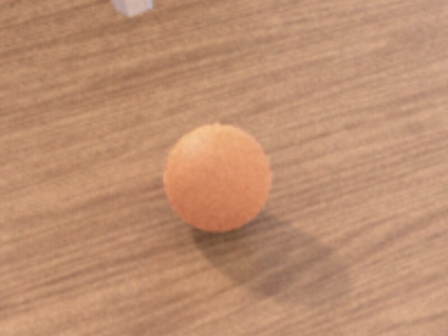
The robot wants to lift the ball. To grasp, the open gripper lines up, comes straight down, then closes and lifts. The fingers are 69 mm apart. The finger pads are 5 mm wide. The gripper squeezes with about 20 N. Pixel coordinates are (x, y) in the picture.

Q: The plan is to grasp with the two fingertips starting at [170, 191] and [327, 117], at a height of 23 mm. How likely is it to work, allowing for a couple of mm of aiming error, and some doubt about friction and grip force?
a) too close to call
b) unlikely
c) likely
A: a
